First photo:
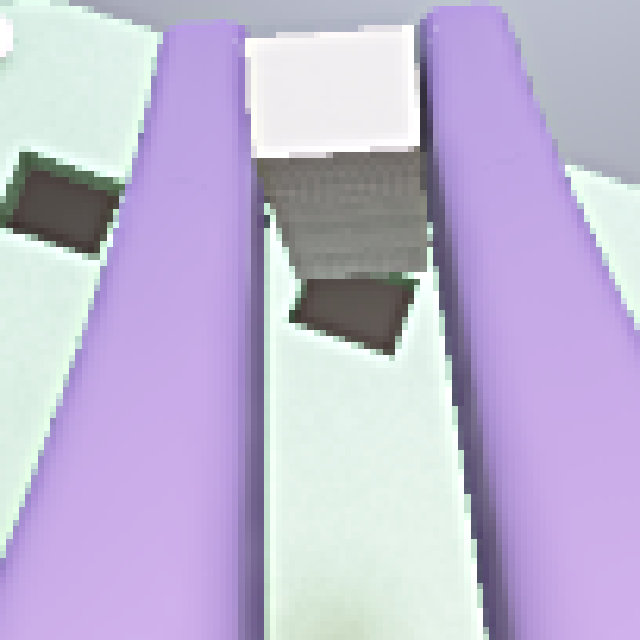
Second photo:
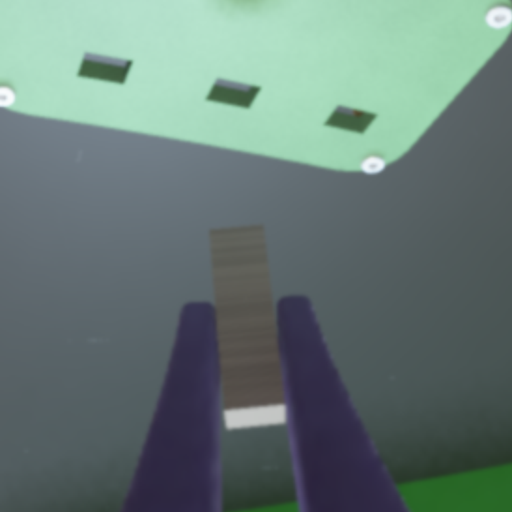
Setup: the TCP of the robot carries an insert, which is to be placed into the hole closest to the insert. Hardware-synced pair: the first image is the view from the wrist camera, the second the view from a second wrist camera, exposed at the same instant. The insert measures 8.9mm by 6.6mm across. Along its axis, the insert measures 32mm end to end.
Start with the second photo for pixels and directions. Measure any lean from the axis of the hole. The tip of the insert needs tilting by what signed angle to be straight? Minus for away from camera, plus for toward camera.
+3.5°

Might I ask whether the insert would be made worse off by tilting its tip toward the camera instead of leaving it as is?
No

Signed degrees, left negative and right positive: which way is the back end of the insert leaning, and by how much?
+1.9°

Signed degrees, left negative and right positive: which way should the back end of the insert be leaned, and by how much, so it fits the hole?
-1.9°

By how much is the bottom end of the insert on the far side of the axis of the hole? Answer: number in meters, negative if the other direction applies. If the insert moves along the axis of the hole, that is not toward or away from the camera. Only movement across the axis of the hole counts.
-0.0042

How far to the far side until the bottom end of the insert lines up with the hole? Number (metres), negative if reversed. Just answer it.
0.0042

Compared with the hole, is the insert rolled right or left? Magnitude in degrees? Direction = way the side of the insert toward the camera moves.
22.8° left

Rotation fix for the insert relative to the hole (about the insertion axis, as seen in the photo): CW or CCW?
CW
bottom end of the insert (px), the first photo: [359, 226]
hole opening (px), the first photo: [353, 300]
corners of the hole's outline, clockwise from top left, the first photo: [314, 244], [420, 279], [393, 357], [286, 322]
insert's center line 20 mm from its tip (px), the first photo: [344, 150]
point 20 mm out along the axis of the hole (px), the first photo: [349, 231]
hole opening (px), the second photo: [233, 93]
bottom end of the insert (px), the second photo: [237, 238]
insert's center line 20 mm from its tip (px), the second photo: [247, 344]
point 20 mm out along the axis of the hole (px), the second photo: [237, 177]
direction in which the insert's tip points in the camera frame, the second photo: [-0.13, -0.89, 0.45]
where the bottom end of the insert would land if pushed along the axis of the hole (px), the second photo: [228, 79]
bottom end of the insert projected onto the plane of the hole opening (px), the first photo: [366, 351]

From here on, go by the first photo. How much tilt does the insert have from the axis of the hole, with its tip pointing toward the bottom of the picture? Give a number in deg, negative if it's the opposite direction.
-3.6

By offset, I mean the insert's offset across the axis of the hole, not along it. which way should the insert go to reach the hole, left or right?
left

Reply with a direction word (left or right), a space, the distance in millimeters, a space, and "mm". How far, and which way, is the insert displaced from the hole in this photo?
right 1.1 mm
